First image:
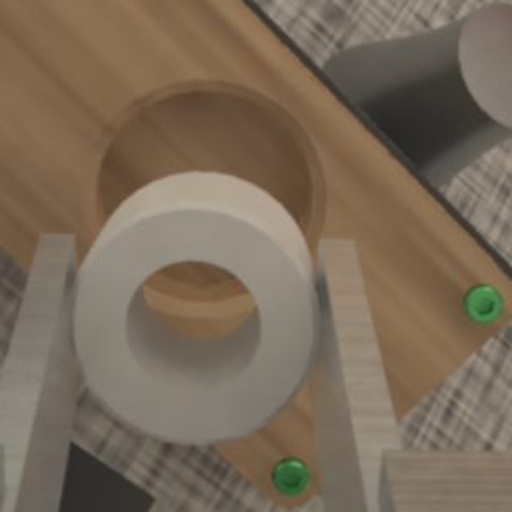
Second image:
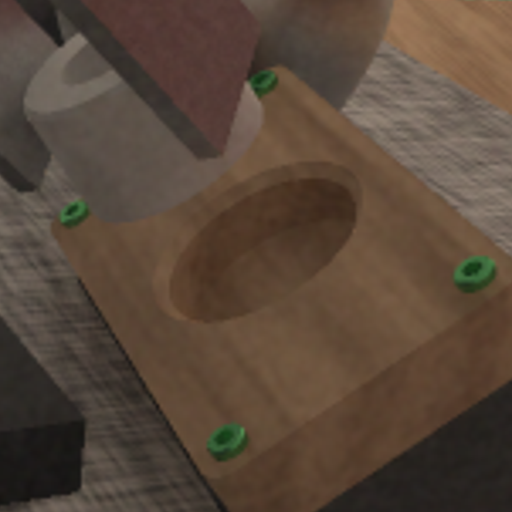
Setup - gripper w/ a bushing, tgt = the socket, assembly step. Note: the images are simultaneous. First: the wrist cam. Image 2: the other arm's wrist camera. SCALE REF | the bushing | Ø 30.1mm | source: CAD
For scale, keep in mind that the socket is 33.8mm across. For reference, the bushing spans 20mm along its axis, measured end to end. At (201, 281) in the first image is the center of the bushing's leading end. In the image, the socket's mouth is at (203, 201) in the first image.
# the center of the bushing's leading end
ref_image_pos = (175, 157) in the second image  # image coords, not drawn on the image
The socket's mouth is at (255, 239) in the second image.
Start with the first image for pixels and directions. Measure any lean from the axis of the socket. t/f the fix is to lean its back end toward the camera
false
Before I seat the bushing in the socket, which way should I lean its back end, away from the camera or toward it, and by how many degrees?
Away from the camera, by 3 degrees.
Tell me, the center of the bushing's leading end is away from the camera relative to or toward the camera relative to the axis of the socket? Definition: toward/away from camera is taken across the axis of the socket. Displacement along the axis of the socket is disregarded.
Away
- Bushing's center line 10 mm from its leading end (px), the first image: (197, 302)
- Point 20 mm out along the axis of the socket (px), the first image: (203, 237)
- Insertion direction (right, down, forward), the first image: [-0.01, -0.19, 0.98]
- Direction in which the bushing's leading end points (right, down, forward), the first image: [0.04, -0.14, 0.99]
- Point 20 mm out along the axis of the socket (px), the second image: (196, 145)
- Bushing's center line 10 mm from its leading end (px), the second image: (141, 105)
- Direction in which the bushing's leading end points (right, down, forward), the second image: [0.51, 0.68, 0.52]
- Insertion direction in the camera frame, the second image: [0.49, 0.65, 0.58]
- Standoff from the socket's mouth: 22.2 mm
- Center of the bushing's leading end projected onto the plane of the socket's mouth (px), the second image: (241, 263)
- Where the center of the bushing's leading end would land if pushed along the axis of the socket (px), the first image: (201, 235)
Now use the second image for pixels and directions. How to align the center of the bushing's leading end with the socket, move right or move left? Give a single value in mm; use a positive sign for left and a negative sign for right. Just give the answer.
-3.8
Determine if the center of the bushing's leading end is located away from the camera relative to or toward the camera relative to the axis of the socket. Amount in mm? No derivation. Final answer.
Toward, 4.0 mm
